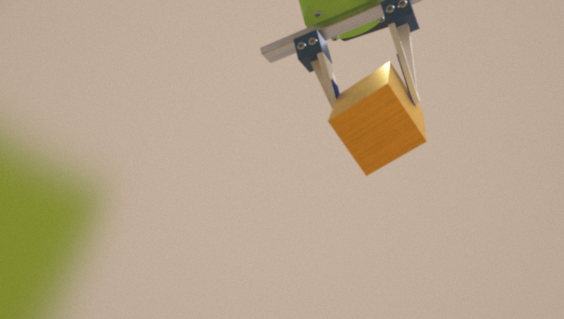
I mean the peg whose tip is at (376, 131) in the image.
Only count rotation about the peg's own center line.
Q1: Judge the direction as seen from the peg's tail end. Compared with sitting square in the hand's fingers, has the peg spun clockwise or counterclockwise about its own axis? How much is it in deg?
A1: clockwise, 12°
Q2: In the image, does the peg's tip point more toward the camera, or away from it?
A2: toward
